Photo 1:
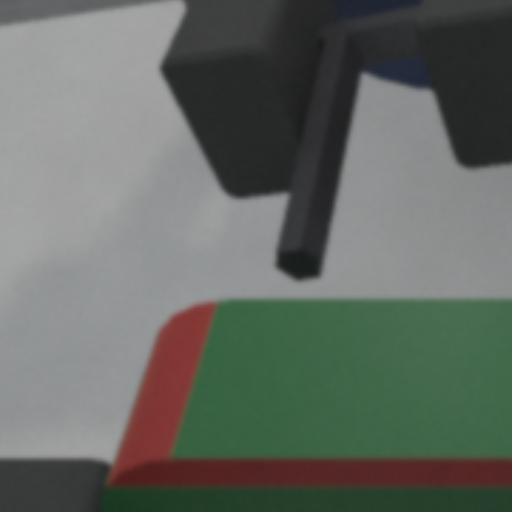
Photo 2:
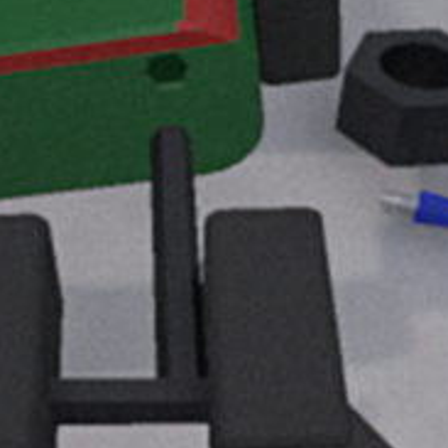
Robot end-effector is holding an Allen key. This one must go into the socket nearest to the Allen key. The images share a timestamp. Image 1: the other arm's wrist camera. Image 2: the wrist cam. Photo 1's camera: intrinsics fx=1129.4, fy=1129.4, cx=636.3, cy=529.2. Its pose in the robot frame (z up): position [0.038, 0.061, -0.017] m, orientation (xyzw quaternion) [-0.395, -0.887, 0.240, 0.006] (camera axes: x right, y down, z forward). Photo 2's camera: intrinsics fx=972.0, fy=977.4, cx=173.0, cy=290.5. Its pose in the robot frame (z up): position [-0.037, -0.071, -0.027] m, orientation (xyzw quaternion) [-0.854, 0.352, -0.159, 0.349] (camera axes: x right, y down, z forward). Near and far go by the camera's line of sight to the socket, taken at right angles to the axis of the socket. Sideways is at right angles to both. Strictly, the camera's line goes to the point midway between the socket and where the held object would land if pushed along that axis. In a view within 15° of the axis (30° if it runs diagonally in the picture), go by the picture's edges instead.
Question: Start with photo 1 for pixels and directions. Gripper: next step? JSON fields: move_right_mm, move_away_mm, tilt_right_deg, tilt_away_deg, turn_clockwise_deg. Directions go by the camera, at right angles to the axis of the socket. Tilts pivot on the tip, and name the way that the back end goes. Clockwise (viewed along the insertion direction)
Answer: {"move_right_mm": 0.1, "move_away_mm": -0.2, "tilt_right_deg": 1, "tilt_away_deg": 1, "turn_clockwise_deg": -12}

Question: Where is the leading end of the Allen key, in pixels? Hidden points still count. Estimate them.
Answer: (298, 265)

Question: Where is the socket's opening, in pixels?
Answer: (278, 349)

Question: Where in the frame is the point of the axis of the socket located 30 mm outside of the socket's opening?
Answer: (336, 121)

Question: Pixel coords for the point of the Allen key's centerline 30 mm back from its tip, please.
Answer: (344, 56)

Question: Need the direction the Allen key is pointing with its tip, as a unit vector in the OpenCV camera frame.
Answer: [0.02, 0.83, -0.56]

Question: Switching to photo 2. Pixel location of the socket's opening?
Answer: (166, 72)

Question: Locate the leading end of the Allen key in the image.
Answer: (170, 137)

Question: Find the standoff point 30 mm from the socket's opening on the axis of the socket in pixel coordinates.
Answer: (172, 292)

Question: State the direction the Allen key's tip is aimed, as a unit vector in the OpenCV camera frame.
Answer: [-0.03, -0.80, 0.60]

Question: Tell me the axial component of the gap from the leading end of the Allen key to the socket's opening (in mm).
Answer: 10 mm

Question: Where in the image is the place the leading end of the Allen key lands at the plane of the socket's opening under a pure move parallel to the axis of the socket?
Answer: (168, 72)

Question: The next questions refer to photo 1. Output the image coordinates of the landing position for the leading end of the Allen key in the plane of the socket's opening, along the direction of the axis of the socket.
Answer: (277, 350)
